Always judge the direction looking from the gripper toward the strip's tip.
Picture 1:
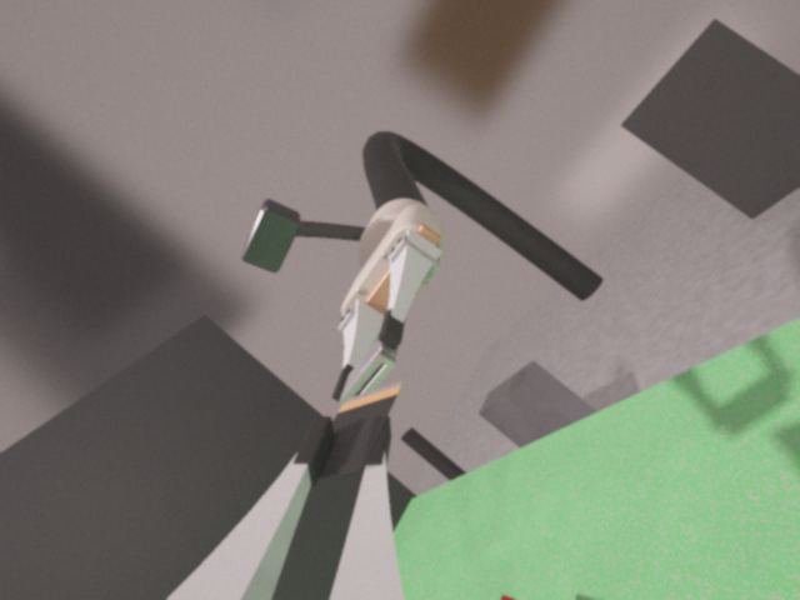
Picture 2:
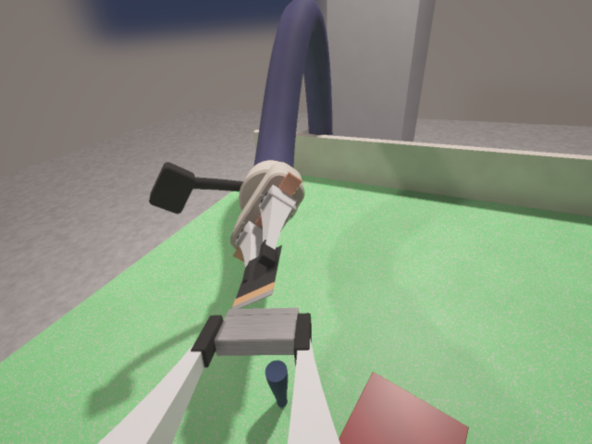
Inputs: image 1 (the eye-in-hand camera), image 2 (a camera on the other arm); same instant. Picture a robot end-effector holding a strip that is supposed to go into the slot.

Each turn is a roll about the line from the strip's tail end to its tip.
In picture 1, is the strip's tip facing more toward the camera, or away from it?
away

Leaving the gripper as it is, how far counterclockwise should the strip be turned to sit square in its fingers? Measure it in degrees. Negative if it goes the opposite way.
-24

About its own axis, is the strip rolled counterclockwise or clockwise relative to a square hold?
counterclockwise
